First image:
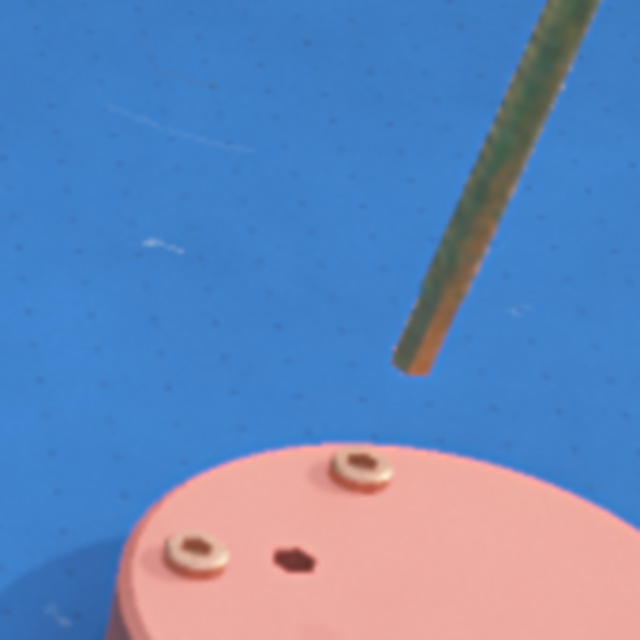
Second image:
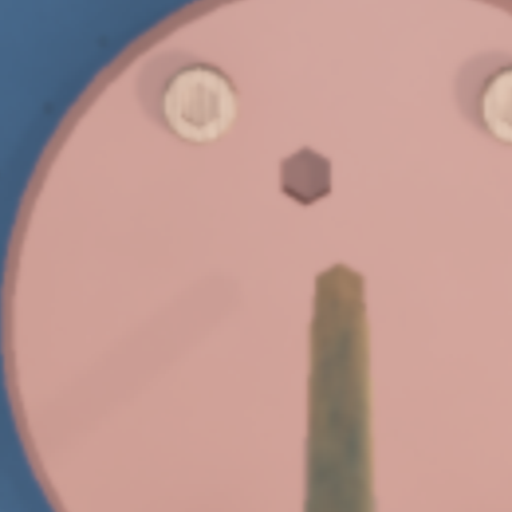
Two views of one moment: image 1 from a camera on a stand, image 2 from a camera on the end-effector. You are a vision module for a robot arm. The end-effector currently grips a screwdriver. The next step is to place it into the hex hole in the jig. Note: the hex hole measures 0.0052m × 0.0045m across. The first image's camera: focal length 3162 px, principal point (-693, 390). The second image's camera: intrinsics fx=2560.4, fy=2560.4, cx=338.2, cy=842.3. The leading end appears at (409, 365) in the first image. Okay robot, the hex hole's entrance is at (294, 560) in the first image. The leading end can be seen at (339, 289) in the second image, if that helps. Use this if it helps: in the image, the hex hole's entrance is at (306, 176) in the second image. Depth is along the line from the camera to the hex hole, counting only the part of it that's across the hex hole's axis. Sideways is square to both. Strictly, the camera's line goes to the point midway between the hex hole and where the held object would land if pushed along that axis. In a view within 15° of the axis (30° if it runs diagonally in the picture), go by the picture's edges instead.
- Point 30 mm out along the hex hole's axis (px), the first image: (347, 335)
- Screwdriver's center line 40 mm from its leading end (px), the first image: (550, 53)
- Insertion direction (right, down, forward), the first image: [-0.01, 0.82, 0.57]
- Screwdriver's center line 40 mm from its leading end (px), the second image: (339, 470)
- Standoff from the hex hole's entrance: 28.0 mm
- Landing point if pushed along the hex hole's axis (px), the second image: (346, 242)
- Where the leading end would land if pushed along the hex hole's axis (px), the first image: (357, 575)
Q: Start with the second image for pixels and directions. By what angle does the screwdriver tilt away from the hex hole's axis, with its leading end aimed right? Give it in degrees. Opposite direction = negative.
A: -1
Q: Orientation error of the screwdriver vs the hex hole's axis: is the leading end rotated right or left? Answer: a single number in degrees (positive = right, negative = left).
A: -1
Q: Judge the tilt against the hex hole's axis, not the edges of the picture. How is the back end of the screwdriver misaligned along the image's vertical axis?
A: Tilted down
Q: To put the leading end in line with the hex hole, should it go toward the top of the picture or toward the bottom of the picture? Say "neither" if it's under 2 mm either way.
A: Up
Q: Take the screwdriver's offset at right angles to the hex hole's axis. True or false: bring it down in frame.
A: False
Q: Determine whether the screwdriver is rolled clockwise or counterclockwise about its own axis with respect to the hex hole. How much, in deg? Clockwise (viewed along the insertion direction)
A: 0°
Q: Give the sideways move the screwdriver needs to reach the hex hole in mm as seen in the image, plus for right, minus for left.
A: -3.6 mm
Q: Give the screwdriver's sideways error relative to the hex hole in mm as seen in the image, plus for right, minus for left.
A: +3.6 mm
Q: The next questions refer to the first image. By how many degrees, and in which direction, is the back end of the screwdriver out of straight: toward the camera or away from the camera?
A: 4°, toward the camera
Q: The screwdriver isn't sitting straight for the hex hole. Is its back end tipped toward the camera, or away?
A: Toward
